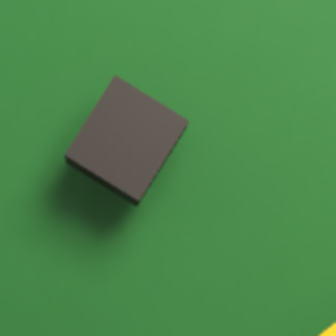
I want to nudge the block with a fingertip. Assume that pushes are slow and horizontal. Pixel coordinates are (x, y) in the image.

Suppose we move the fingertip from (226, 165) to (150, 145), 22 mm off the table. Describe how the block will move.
It slides along with almost no turn.
